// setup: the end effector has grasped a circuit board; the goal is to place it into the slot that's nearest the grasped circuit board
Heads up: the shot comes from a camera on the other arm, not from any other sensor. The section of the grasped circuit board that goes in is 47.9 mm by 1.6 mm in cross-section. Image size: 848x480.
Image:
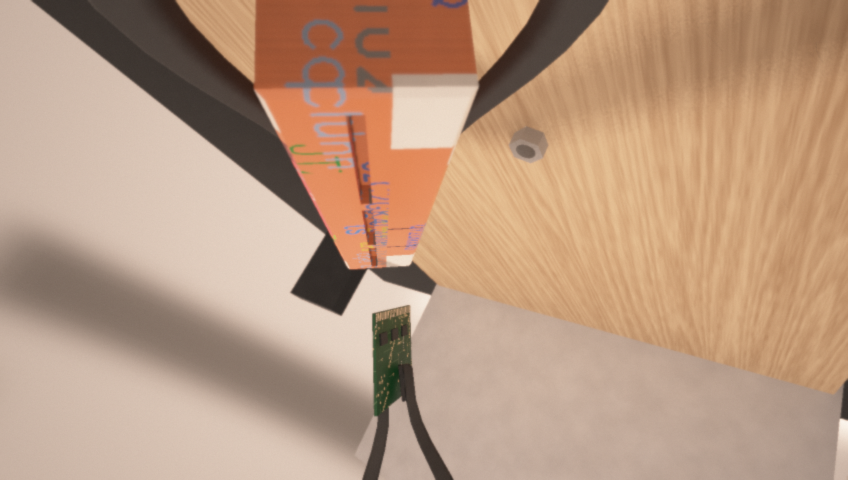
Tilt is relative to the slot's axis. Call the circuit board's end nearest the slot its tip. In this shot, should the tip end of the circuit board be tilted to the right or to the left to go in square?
It should be tilted to the left.
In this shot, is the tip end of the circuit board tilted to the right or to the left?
It's tilted to the right.
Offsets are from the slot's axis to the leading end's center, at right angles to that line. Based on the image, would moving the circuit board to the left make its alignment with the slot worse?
No
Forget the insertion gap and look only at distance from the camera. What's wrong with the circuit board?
Too far from the camera.
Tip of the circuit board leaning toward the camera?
Yes
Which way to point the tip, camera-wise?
Away from the camera.
